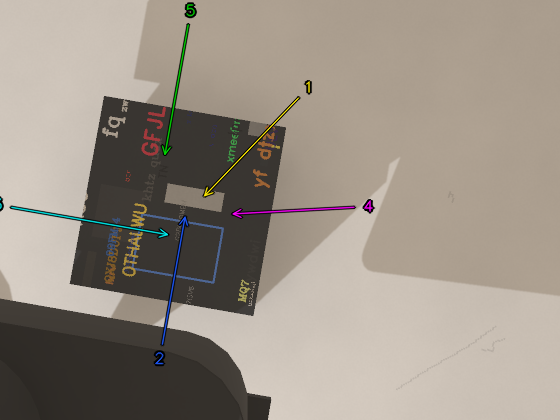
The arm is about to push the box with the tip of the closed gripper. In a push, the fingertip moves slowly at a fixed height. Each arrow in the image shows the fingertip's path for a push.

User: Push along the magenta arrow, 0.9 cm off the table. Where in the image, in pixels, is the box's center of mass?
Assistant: [184, 211]

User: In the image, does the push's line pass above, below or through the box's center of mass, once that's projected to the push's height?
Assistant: Through it

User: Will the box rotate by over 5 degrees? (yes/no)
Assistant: no
